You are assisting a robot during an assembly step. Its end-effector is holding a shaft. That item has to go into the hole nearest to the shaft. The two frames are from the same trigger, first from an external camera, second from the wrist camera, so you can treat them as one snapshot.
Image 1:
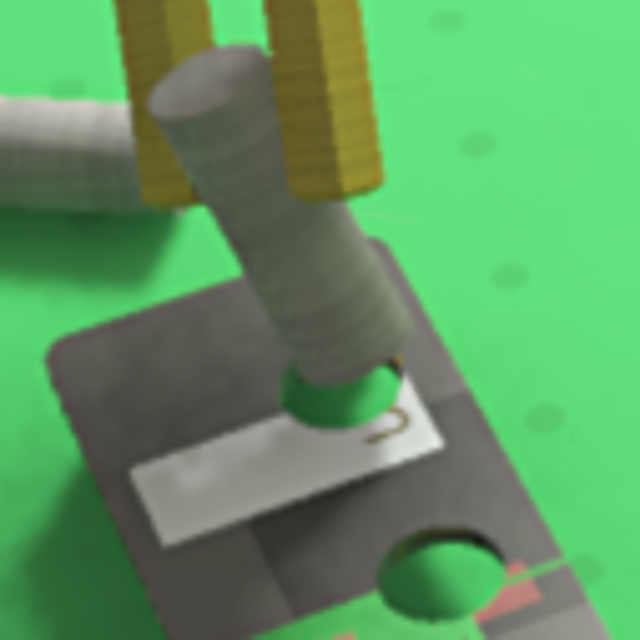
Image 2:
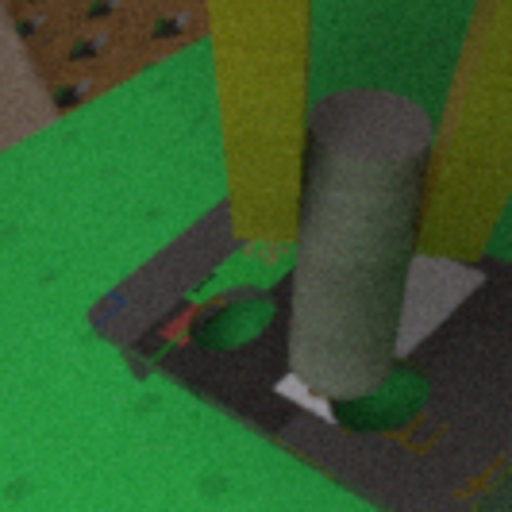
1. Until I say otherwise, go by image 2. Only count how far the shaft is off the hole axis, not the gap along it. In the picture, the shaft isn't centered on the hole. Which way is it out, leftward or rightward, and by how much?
Leftward, 4.2 mm
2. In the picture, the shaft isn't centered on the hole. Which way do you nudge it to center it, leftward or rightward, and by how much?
Rightward, 4.2 mm
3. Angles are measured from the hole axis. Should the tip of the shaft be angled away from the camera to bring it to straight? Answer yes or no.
no
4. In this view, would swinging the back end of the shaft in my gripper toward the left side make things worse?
No
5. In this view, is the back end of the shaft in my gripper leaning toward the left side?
No
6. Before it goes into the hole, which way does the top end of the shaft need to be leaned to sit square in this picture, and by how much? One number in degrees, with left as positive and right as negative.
19.5°
